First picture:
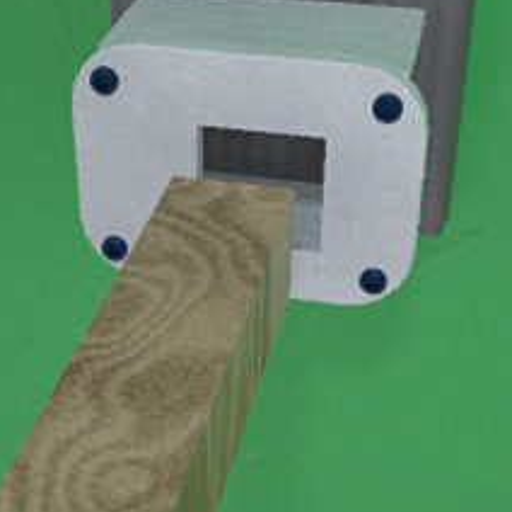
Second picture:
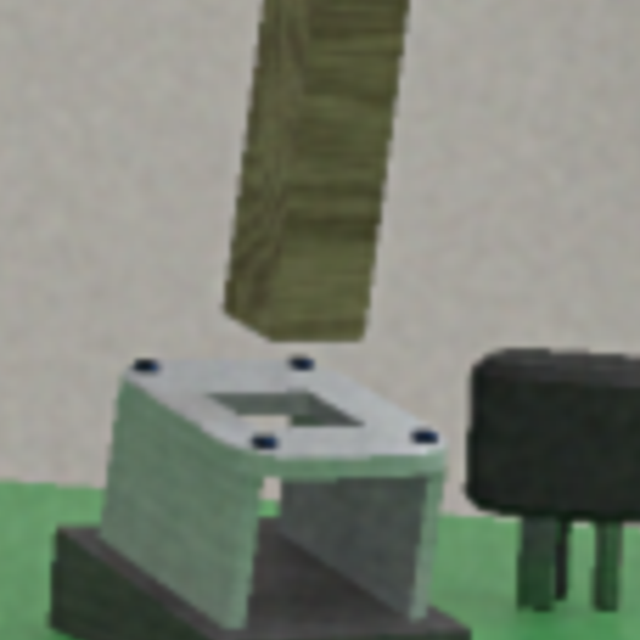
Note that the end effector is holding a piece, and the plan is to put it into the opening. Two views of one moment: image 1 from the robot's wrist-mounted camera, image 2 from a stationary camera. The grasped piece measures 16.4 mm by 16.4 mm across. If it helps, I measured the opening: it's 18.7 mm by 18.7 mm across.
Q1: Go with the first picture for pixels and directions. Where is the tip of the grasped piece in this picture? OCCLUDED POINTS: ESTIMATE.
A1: (234, 232)
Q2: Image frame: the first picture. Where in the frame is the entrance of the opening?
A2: (259, 189)
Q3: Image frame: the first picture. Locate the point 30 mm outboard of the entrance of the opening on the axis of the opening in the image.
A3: (210, 304)
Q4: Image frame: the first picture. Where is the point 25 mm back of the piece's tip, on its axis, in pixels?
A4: (187, 337)
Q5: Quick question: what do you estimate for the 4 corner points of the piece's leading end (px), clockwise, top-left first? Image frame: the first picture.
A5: (181, 178), (288, 191), (285, 284), (183, 270)
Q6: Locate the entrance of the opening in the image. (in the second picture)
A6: (285, 409)
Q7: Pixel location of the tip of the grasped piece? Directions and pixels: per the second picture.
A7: (292, 329)
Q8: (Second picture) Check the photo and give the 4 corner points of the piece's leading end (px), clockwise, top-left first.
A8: (228, 317), (311, 316), (356, 342), (273, 343)
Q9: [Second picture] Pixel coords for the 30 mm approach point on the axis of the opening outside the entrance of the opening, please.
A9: (310, 221)
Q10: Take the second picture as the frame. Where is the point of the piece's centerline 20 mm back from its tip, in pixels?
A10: (309, 203)
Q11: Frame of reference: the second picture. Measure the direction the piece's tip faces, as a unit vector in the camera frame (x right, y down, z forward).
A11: [-0.13, 0.99, 0.11]
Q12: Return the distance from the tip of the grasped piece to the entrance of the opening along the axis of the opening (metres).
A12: 0.0125
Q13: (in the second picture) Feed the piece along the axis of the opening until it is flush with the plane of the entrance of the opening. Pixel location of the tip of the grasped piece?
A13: (282, 407)
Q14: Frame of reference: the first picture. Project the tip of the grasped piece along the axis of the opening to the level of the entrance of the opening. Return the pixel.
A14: (253, 188)
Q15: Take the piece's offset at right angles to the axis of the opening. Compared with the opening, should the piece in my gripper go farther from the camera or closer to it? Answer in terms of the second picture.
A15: It should go closer to the camera.
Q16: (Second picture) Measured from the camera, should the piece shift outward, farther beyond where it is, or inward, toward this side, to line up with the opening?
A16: Inward
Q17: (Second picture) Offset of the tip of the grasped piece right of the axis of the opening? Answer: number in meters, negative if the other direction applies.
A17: -0.0005
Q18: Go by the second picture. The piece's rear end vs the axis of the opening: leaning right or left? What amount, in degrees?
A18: 0°
